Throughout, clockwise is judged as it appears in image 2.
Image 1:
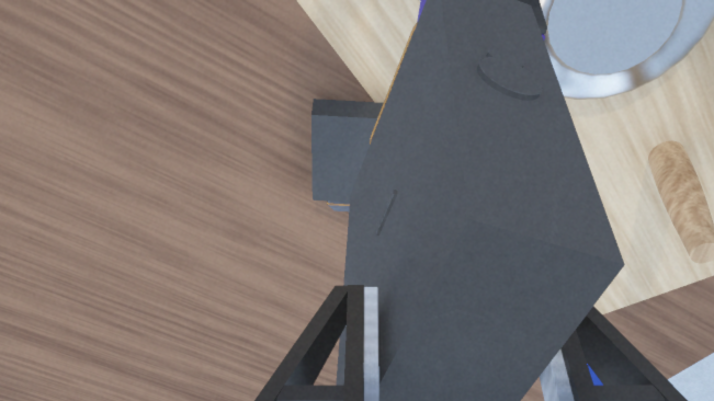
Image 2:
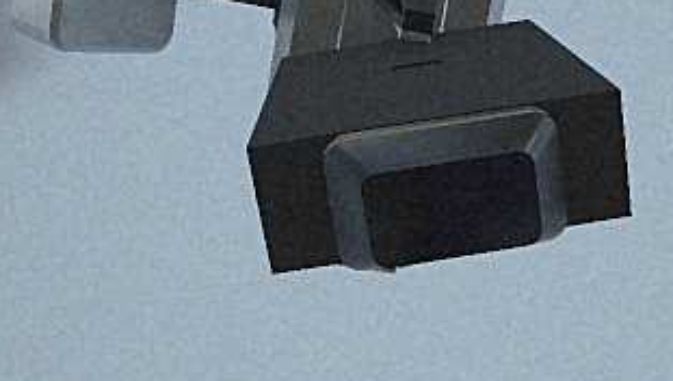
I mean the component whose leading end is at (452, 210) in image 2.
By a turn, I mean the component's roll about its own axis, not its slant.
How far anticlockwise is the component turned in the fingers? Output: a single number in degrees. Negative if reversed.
19
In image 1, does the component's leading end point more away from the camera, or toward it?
Away
